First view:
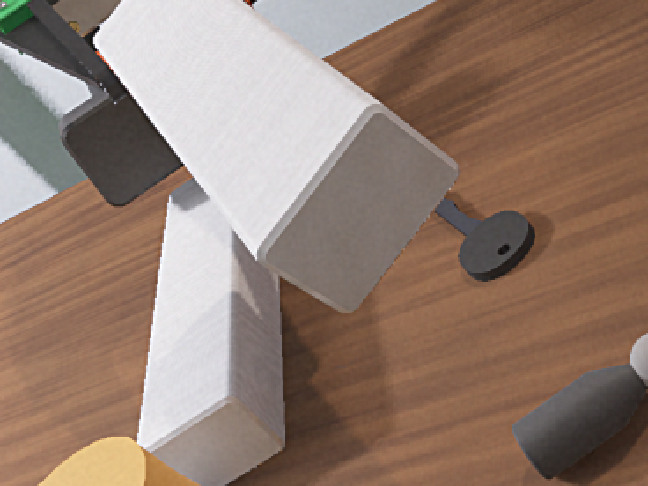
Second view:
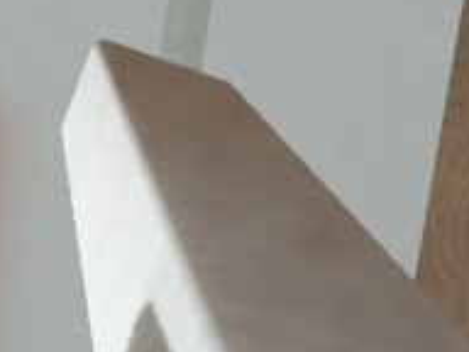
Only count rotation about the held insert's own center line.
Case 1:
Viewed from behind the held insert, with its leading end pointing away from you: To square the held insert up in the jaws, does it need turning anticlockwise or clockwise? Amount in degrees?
Anticlockwise, 19°
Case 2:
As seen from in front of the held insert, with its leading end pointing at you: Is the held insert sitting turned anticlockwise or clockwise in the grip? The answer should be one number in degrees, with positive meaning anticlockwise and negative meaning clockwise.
19
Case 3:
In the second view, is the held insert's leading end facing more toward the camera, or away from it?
Away
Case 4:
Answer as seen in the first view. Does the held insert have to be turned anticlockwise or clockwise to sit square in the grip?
Clockwise
